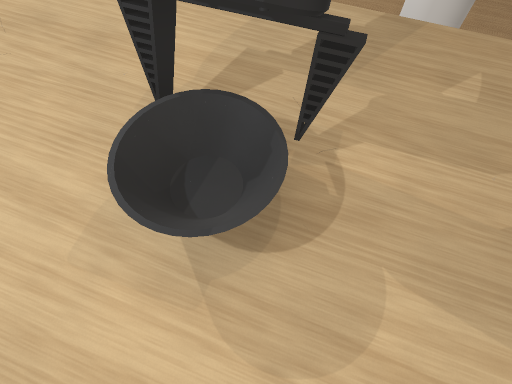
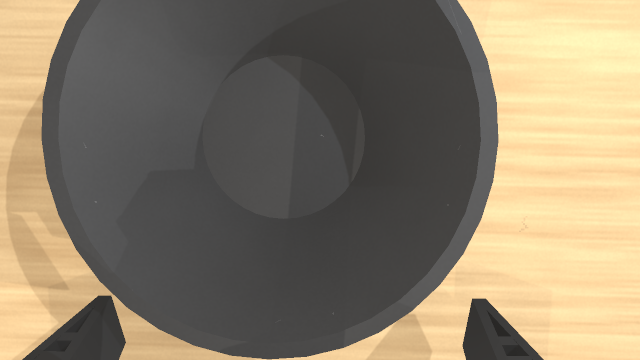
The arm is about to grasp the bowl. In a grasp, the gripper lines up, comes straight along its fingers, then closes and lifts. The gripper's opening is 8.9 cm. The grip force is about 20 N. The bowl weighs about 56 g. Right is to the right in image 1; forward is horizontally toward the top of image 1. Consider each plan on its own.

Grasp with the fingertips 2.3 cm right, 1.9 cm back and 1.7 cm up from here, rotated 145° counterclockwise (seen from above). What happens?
It slips out as the fingers close.

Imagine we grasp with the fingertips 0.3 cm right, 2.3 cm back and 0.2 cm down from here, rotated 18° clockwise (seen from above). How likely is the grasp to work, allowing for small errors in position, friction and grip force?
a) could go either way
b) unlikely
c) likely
a

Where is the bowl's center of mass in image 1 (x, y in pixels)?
[203, 174]
